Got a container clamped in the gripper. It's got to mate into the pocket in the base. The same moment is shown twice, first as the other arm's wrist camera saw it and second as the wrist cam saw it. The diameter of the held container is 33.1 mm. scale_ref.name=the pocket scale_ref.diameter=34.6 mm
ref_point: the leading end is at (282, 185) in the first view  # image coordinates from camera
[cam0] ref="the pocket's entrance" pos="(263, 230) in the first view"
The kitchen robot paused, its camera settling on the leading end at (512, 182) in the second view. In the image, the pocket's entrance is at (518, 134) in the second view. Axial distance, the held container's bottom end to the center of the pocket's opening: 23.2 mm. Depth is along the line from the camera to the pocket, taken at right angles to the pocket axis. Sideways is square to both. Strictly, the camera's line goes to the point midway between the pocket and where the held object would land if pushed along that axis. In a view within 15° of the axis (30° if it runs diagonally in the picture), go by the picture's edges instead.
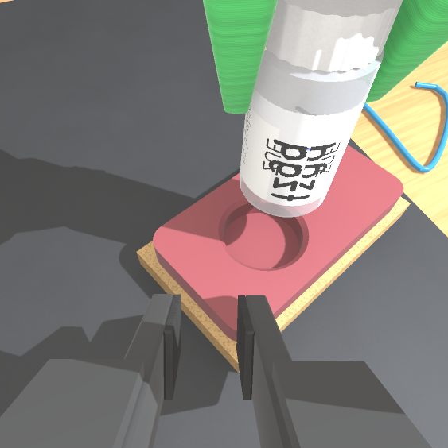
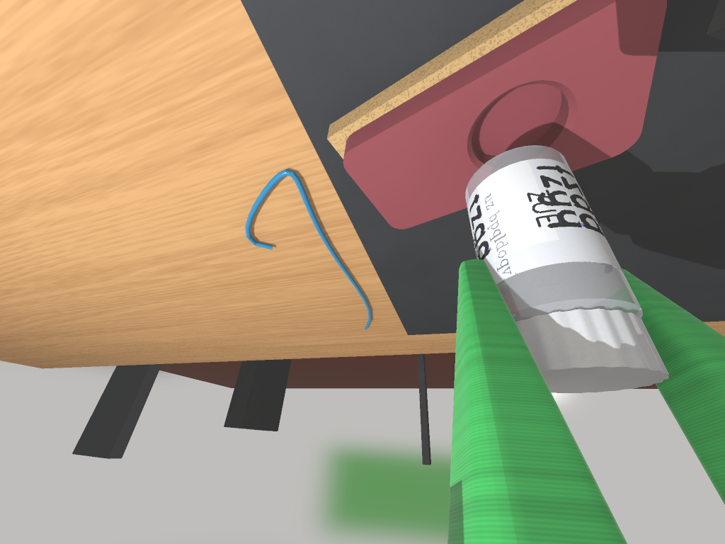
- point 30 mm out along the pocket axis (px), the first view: (273, 184)
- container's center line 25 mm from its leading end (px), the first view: (294, 134)
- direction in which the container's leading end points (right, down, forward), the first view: [-0.03, 0.54, 0.84]
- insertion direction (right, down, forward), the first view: [-0.03, 0.54, 0.84]
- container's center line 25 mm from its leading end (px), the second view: (529, 235)
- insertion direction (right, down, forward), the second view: [0.06, -0.85, 0.52]
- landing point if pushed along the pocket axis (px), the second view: (499, 144)
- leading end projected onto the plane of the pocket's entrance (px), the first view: (273, 220)

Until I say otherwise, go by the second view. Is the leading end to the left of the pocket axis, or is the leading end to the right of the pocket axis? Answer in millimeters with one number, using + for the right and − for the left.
-7

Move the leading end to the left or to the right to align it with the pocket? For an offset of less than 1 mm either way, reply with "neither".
right

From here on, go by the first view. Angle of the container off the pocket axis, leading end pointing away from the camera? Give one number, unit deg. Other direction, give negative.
0
